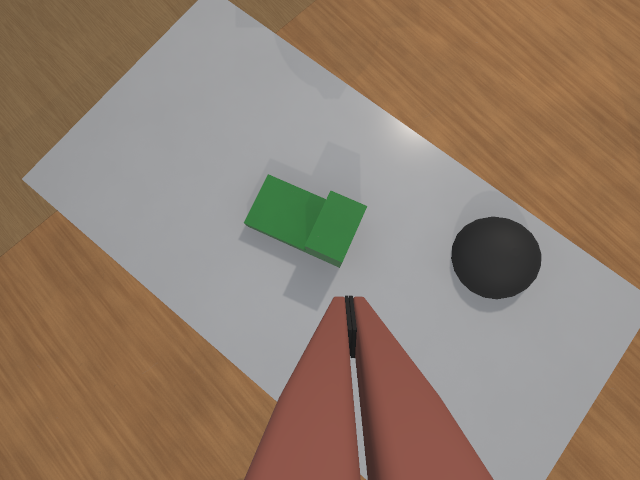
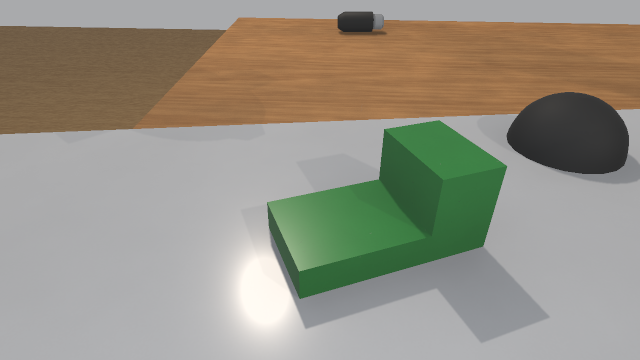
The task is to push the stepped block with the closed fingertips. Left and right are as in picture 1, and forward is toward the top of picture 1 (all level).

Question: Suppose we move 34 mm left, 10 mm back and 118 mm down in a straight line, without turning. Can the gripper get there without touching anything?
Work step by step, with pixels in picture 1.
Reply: Path of the gripper's tip: (348, 309) to (292, 316)
Height above the table: 129 mm to 11 mm
Nothing is in the way.
Answer: Yes
